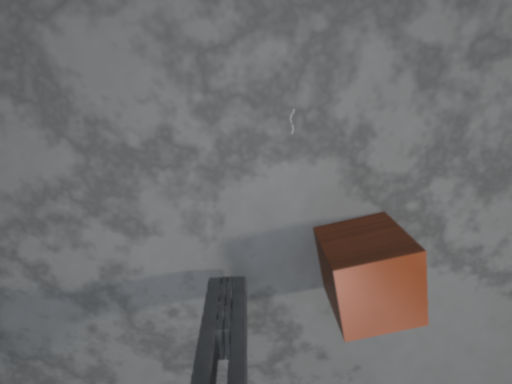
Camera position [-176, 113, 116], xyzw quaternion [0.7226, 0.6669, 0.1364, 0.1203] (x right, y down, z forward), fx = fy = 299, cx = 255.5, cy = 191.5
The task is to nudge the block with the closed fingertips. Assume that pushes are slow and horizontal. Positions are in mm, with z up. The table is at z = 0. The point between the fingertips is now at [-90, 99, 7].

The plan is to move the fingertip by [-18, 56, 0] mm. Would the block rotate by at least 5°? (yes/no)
yes
